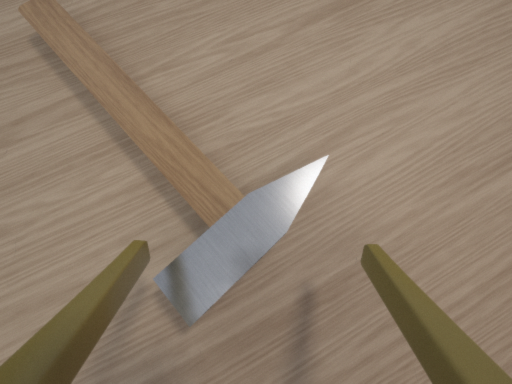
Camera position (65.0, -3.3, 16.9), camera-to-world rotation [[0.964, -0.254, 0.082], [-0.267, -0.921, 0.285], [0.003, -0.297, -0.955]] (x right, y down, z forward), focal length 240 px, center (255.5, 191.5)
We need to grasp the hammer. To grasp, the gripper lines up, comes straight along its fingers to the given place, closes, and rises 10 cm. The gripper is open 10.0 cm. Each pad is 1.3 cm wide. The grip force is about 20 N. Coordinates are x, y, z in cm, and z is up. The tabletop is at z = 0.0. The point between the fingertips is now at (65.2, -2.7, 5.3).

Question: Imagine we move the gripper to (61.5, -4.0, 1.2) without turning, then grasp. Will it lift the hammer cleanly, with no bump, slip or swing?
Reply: No

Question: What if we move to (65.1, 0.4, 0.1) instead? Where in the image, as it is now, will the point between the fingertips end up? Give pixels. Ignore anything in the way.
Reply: (242, 213)

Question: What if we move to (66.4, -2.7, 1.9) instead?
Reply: (275, 250)
